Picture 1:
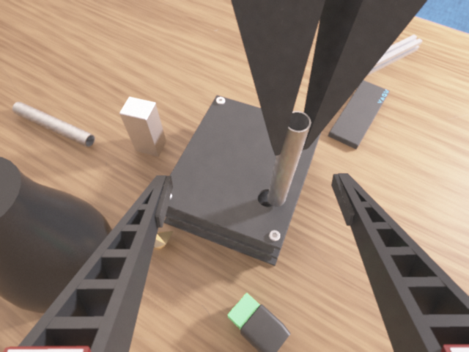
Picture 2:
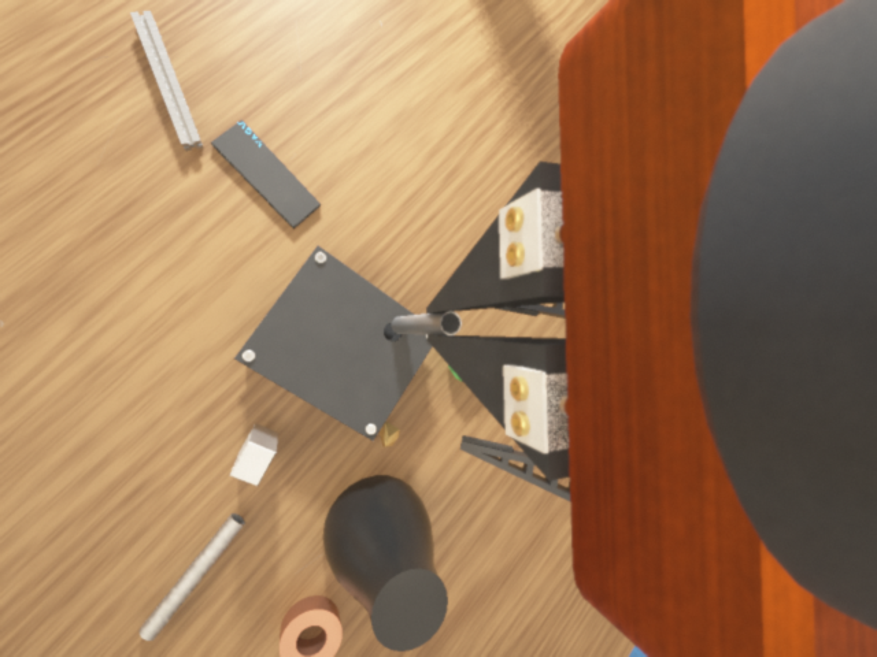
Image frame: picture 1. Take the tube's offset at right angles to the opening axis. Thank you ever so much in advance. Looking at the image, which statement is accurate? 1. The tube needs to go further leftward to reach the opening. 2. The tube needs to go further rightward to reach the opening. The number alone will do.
1
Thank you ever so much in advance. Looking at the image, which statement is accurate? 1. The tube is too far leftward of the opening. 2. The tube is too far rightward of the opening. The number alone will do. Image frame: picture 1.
2
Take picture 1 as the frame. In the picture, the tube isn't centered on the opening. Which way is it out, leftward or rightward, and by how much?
Rightward, 5.0 mm
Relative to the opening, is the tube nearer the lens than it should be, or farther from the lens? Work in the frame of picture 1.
Nearer
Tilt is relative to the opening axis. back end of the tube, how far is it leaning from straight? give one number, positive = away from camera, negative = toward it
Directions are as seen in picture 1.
-3°
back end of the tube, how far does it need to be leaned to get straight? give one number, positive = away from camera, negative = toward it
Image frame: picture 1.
+3°
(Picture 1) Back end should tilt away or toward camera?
away
